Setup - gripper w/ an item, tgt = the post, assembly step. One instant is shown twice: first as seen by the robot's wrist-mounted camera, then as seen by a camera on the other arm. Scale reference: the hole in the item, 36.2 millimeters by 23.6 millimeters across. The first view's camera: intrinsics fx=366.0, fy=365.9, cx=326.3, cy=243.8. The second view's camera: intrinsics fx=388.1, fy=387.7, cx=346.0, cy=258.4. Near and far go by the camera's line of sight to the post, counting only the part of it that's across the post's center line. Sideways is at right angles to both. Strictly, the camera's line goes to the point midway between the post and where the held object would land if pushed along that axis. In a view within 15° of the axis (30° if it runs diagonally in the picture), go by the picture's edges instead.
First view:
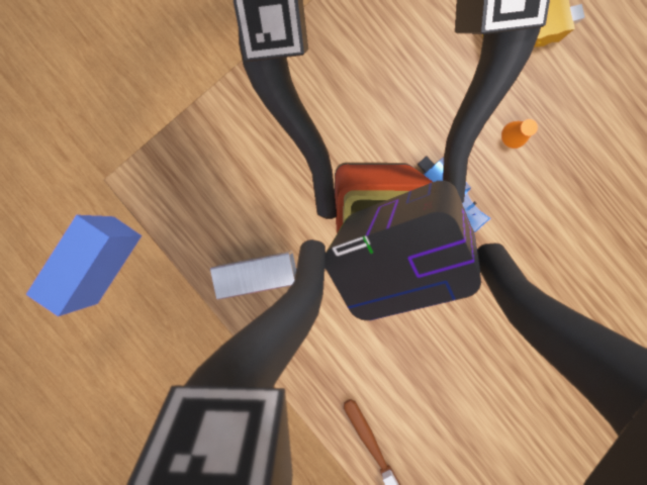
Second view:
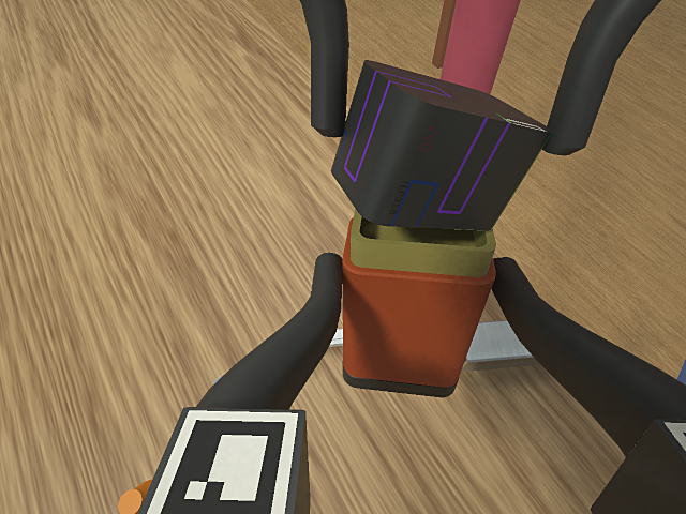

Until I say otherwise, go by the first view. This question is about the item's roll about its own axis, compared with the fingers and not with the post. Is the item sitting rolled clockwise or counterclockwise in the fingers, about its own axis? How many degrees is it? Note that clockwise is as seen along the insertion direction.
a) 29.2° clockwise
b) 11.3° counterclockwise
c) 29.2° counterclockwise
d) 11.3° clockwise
c

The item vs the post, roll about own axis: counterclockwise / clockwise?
counterclockwise

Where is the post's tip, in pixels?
(394,228)

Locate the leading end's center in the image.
(407,232)

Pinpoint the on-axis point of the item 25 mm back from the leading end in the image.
(397,271)

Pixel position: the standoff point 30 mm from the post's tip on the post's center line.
(413,262)

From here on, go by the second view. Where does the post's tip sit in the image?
(421,218)

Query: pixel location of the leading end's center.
(412,198)

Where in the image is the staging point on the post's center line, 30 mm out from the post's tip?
(440,101)

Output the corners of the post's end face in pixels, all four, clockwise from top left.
(358,190), (485,199), (498,252), (349,240)

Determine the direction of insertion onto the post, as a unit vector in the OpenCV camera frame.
[0.00, 0.74, 0.67]

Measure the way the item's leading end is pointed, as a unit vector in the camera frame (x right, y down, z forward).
[-0.30, 0.77, 0.57]

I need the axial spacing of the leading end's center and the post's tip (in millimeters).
6.1 mm

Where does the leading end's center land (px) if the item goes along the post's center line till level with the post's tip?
(409,218)

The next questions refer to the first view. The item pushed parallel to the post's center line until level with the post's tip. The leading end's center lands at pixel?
(403,226)
